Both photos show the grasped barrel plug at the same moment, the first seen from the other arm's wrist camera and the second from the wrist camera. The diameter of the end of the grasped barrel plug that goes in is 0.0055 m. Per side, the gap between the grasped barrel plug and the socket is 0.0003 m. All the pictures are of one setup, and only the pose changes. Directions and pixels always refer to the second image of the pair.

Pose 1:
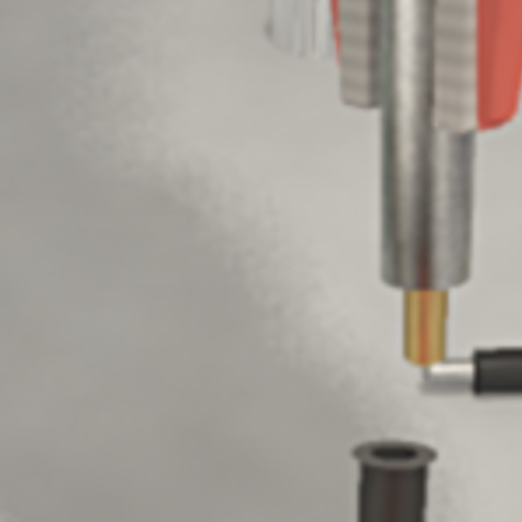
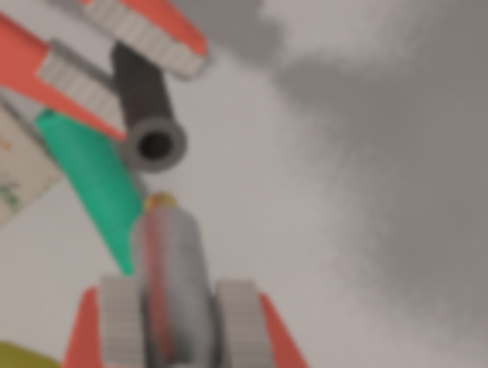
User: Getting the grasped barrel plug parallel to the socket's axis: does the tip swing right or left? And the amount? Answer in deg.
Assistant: left, 2.4°
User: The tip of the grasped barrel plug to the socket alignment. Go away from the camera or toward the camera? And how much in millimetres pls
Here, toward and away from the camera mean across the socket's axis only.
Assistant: toward, 3.8 mm
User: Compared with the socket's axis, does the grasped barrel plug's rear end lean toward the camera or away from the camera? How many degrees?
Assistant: toward, 8.0°
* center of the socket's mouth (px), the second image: x=155, y=145
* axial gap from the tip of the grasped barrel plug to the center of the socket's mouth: 11.5 mm

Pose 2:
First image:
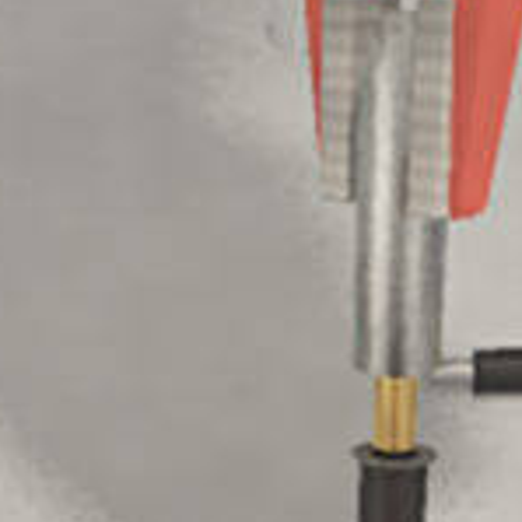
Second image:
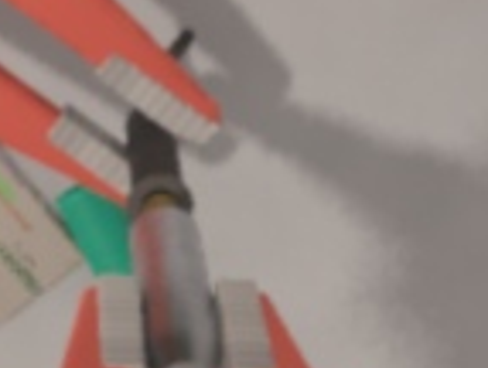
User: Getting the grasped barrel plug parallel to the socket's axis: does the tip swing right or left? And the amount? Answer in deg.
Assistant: right, 0.3°
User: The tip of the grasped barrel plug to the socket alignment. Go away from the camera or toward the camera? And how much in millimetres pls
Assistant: away, 0.1 mm
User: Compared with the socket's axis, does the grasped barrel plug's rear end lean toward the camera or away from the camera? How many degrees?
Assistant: toward, 0.7°
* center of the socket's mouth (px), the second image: x=159, y=205
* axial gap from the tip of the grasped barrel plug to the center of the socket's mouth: 0.5 mm

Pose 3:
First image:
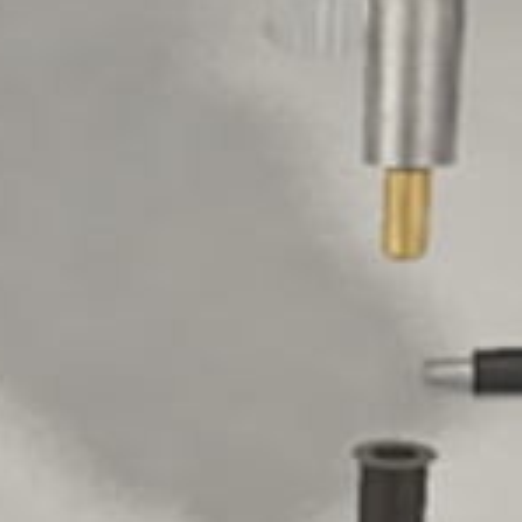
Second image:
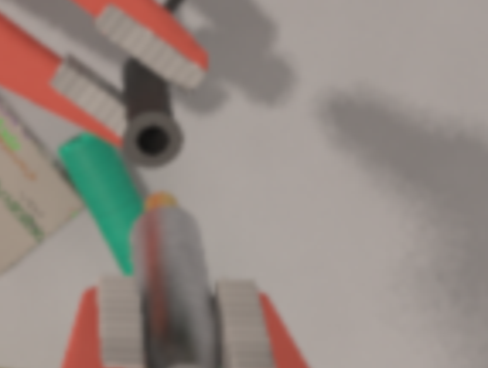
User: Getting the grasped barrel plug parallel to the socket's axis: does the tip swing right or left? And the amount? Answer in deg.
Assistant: 0.0°
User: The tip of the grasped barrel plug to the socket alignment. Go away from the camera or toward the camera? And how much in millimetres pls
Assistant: 0.0 mm
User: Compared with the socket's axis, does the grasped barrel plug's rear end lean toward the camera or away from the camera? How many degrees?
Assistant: 0.0°
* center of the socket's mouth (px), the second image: x=152, y=140
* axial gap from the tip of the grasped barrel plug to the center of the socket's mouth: 24.6 mm

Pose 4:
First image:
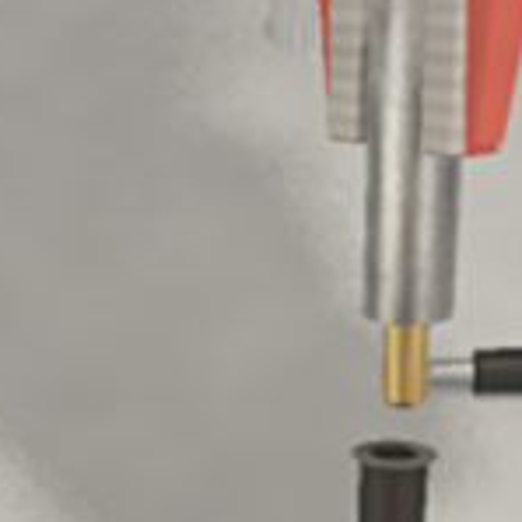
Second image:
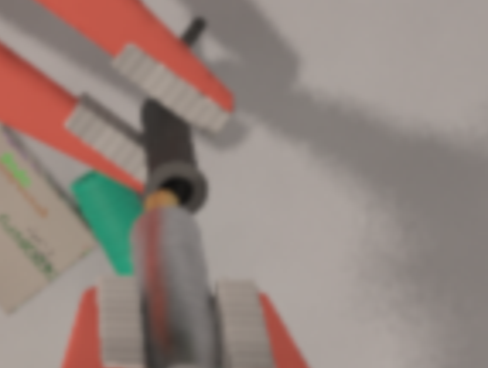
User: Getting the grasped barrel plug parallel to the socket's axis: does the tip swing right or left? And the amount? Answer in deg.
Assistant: left, 0.1°
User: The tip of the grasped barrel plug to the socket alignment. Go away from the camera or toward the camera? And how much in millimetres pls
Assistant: away, 2.2 mm
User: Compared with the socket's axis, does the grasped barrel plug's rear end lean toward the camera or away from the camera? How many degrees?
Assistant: toward, 0.7°
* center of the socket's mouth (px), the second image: x=175, y=191
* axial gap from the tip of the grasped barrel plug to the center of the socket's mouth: 7.6 mm
